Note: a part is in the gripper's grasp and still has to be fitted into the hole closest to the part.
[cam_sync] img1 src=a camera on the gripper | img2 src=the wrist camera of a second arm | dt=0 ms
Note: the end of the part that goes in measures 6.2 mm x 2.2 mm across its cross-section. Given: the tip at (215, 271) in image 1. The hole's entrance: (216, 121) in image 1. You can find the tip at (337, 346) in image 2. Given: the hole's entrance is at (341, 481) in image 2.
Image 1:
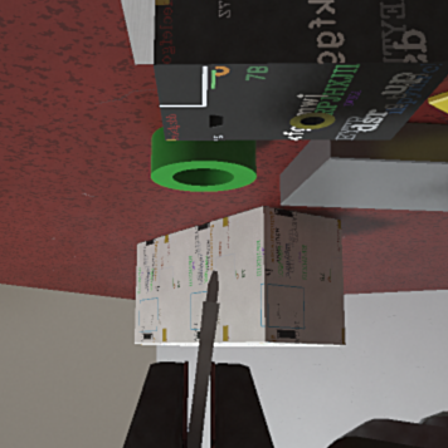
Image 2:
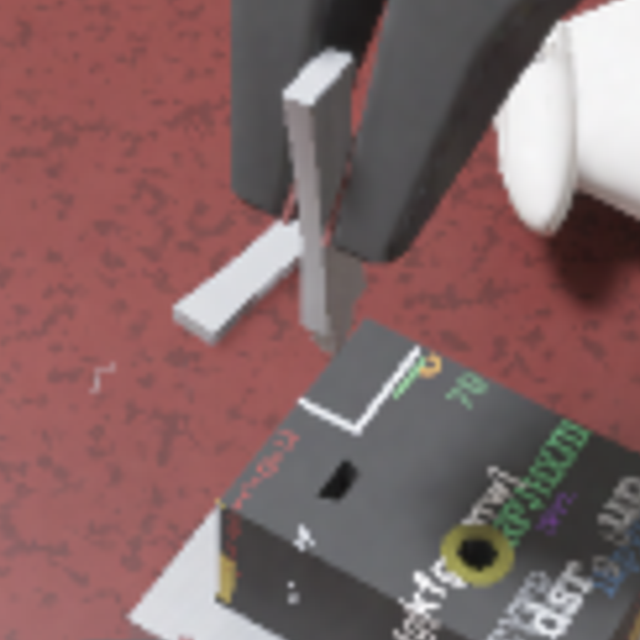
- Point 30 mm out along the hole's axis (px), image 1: (215, 272)
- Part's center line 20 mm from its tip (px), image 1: (202, 376)
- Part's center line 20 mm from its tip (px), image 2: (328, 214)
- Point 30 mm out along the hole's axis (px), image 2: (355, 321)
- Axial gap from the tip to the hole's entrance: 0.0294 m
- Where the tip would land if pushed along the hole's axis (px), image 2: (324, 502)
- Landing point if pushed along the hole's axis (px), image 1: (215, 128)
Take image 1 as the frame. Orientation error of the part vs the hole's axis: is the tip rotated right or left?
Right
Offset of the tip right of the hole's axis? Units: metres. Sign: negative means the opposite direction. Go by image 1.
-0.0001
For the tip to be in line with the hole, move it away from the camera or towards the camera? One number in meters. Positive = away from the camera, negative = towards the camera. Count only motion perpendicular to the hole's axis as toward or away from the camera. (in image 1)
-0.0037
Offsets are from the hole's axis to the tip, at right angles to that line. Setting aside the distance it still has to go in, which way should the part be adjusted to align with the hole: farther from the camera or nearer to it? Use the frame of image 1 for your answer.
Nearer
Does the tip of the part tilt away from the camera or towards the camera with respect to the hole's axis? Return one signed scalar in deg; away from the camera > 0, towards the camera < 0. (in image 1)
0
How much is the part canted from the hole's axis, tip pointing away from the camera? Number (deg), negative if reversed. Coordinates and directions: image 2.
-3
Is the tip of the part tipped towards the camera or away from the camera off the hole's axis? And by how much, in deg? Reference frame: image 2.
3 degrees towards
